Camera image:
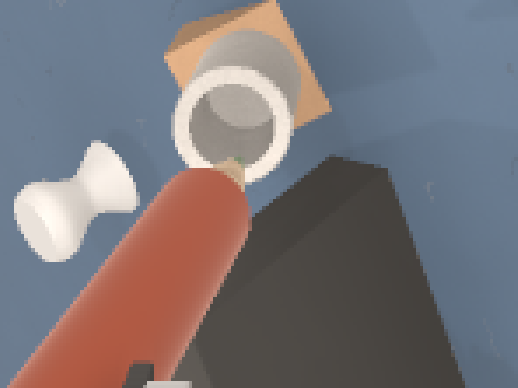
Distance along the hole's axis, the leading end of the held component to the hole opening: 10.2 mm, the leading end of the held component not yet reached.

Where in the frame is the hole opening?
(232, 126)
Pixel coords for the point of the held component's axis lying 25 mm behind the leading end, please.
(205, 211)
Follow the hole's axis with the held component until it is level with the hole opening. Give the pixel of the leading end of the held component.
(245, 142)
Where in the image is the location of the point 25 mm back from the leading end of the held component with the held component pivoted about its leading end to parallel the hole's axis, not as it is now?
(224, 210)
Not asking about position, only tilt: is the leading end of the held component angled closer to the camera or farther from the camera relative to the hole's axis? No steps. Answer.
closer
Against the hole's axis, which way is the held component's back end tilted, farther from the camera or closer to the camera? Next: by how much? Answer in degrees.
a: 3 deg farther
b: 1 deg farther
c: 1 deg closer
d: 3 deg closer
a
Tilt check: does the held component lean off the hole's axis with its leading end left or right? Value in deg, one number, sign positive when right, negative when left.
6
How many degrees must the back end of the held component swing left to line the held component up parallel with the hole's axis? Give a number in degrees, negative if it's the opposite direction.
-6
